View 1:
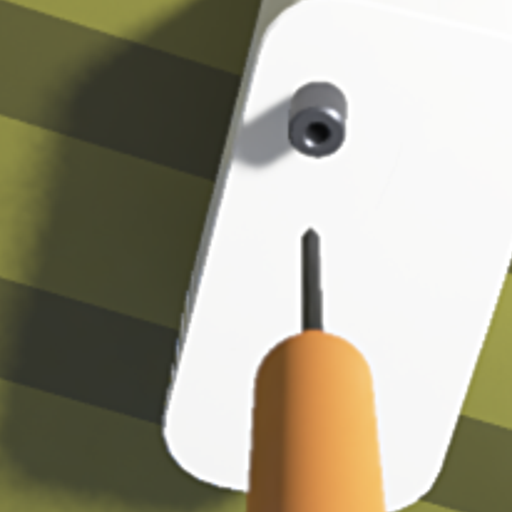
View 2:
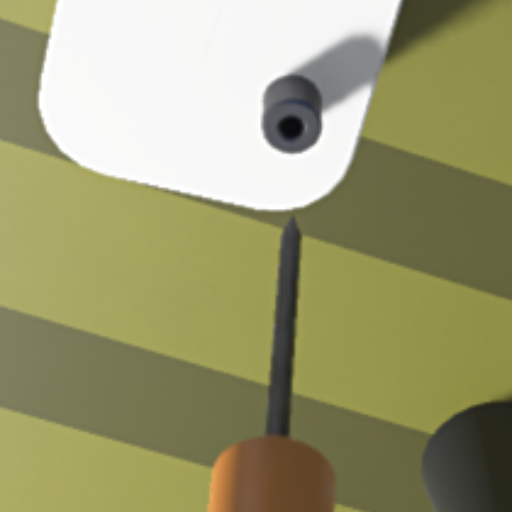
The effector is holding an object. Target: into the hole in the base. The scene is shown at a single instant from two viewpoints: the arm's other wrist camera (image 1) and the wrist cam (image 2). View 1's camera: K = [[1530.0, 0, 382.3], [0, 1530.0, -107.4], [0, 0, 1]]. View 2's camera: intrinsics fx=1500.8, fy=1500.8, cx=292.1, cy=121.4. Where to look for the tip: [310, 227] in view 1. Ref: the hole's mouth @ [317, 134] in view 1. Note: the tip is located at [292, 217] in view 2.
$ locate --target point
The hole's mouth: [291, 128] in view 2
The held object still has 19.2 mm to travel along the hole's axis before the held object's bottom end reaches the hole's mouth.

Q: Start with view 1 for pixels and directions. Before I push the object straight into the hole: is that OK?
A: Not yet. Tilt the object's back end 2.0° left and 9.9° to the far side, pivoting on its tip. Then guide it straight in.
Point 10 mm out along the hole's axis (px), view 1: [313, 180]
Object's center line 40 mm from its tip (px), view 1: [314, 439]
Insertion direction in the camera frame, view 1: [-0.01, -0.34, 0.94]
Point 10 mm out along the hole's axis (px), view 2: [292, 171]
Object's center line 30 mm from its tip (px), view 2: [275, 458]
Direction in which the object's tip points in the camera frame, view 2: [0.04, -0.57, 0.82]
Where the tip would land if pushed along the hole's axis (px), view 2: [291, 129]
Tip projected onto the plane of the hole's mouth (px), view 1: [317, 133]
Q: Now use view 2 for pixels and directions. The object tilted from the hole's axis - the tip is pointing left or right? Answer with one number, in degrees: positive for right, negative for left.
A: 2.9
